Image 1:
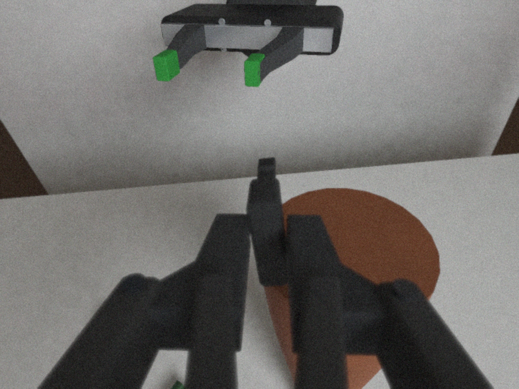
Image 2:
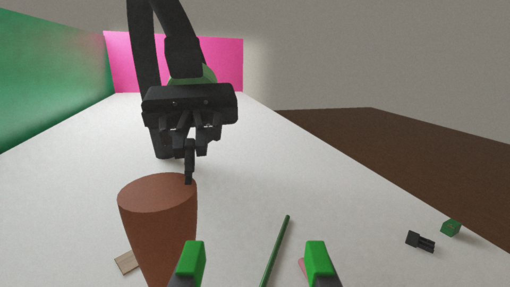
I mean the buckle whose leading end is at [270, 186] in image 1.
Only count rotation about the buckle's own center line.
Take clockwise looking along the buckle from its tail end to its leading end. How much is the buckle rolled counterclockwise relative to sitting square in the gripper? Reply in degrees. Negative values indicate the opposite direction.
7
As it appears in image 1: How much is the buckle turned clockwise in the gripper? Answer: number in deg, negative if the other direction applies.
-7
